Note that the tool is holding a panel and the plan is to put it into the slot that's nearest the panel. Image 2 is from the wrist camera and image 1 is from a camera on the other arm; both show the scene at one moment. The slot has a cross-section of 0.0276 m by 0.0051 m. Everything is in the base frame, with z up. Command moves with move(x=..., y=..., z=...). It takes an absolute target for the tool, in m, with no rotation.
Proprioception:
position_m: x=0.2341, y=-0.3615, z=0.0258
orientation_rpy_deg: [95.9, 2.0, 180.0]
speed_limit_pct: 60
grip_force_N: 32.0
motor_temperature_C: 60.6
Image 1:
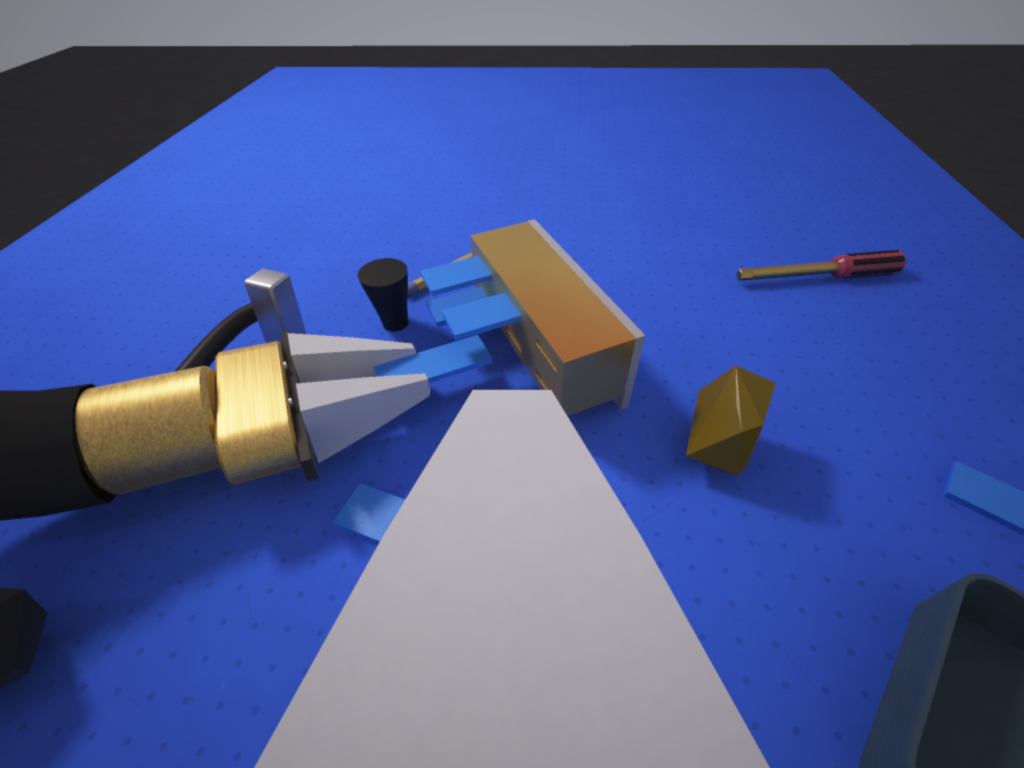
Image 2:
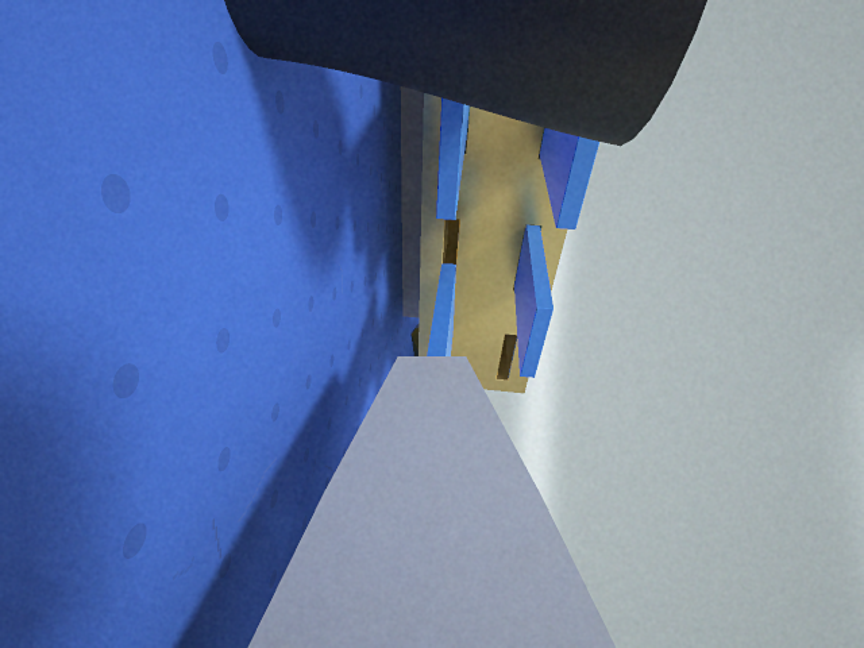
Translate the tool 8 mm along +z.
move(x=0.2341, y=-0.3615, z=0.0338)
